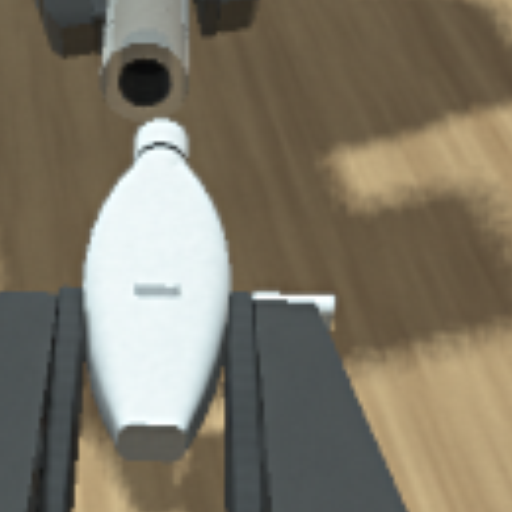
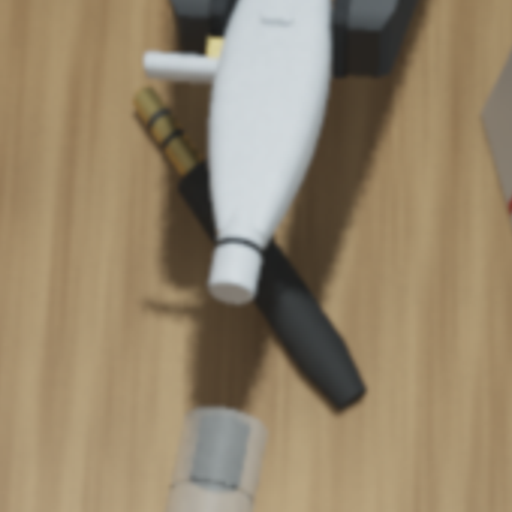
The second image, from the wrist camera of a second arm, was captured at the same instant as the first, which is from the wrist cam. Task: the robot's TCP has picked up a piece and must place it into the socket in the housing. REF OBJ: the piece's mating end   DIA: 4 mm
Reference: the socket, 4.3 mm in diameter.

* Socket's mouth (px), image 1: (144, 82)
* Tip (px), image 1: (161, 141)
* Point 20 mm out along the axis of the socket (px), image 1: (138, 216)
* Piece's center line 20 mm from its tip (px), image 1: (156, 295)
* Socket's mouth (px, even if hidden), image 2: (225, 425)
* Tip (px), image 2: (230, 292)
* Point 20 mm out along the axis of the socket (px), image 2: (266, 217)
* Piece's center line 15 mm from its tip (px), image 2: (261, 139)
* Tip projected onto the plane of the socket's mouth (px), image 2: (206, 416)
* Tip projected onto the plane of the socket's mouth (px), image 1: (164, 68)

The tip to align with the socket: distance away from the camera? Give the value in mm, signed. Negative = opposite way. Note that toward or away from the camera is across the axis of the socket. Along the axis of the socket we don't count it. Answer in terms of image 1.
1.4

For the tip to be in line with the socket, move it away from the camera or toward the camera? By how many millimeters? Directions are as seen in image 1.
1.4 mm away

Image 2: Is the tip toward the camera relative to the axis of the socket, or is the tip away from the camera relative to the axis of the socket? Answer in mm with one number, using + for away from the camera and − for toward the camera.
-1.1

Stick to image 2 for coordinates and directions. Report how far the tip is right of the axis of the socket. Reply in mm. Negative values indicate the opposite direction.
-1.8
